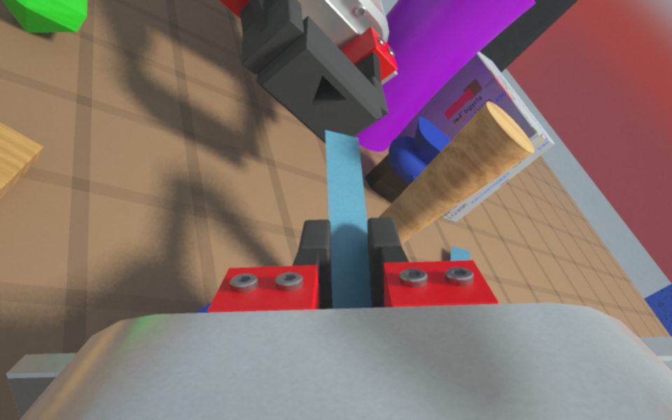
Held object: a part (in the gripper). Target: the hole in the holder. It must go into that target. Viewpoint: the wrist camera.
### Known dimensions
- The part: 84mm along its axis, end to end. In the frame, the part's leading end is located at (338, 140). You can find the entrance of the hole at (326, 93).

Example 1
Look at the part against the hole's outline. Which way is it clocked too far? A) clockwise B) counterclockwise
B

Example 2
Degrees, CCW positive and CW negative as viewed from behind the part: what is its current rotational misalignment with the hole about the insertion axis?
30°
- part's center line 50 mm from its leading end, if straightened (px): (341, 260)
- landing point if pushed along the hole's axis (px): (337, 98)
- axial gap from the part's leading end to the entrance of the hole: 24 mm

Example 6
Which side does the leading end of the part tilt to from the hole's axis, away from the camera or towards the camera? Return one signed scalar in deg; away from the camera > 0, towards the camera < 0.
-4

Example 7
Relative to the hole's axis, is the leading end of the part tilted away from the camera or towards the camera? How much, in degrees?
towards, 4°

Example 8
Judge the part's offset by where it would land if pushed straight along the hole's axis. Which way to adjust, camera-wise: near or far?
Near.
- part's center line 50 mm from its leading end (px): (346, 267)

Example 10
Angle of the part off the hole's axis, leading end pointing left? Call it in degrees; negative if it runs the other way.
2

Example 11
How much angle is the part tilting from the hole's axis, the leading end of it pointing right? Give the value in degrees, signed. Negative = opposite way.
-2
